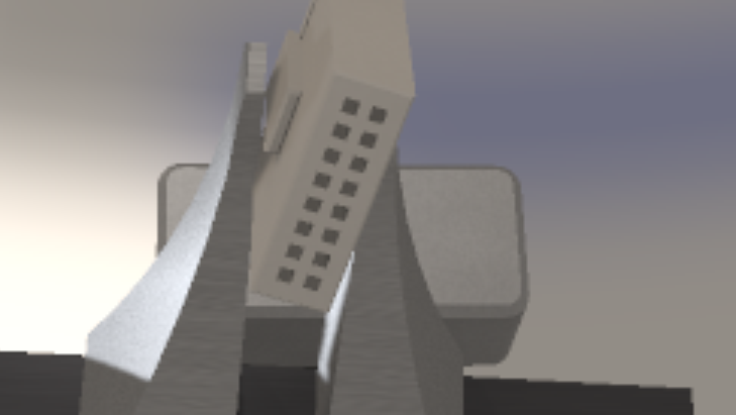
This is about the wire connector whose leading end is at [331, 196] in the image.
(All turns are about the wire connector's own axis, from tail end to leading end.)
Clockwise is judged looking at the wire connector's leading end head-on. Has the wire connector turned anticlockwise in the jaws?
no
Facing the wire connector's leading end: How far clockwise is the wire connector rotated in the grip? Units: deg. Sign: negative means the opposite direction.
+14
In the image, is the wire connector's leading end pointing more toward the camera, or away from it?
toward
